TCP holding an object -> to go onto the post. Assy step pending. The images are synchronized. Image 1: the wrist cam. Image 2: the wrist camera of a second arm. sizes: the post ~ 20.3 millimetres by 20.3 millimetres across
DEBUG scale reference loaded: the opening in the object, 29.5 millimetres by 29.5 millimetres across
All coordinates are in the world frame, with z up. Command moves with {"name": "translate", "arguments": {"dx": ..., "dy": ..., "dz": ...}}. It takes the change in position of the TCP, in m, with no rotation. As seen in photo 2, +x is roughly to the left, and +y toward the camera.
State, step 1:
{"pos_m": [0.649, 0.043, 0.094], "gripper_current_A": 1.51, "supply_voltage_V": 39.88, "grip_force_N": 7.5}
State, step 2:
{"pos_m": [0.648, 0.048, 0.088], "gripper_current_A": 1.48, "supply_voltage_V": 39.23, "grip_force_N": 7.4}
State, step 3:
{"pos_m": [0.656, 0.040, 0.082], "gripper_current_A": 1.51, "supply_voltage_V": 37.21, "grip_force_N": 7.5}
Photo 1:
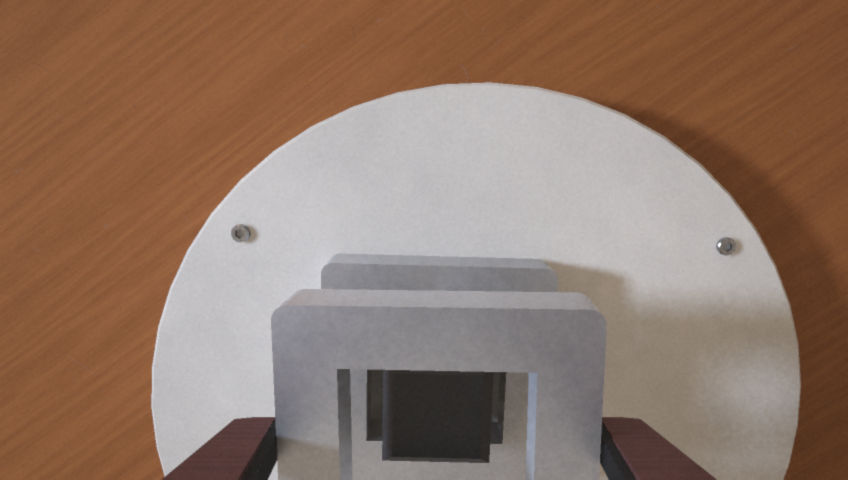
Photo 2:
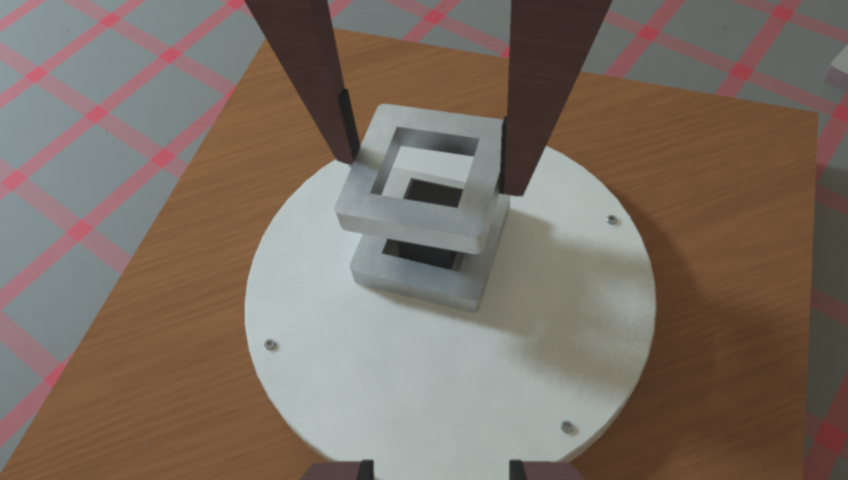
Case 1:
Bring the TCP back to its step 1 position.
{"name": "translate", "arguments": {"dx": -0.007, "dy": 0.003, "dz": 0.012}}

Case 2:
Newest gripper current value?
1.51 A
